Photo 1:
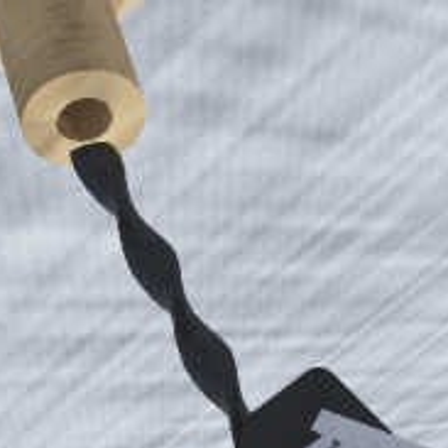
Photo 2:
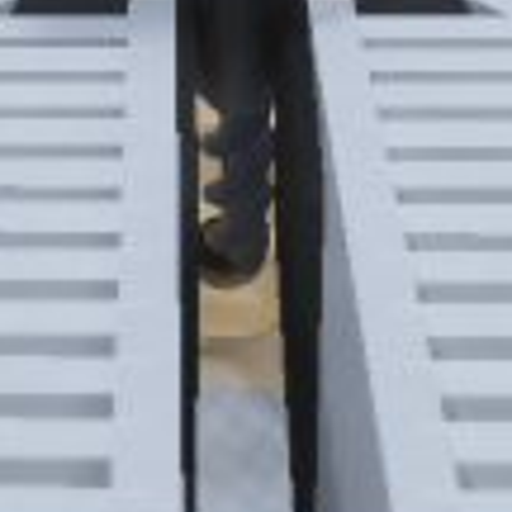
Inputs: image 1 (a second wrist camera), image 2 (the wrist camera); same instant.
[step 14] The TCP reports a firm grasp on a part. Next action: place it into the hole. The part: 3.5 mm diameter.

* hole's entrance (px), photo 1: (84, 120)
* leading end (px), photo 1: (90, 149)
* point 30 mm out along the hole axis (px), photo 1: (182, 432)
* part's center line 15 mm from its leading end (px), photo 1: (182, 312)
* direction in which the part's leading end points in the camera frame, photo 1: [-0.48, -0.84, 0.24]
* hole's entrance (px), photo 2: (226, 252)
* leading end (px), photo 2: (237, 248)
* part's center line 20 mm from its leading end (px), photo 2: (236, 147)
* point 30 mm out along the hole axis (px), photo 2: (241, 296)
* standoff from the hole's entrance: 2.4 mm
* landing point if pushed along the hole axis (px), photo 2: (236, 245)
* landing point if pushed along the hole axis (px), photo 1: (83, 126)
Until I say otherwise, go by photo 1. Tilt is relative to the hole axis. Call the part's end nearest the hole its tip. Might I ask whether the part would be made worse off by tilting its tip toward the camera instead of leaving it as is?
Yes
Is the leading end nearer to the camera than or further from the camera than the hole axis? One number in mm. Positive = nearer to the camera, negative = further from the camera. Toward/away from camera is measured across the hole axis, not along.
-0.6
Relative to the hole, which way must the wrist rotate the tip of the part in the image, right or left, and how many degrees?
Right, 10.8 degrees
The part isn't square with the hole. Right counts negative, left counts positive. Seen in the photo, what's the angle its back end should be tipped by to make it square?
10.8°
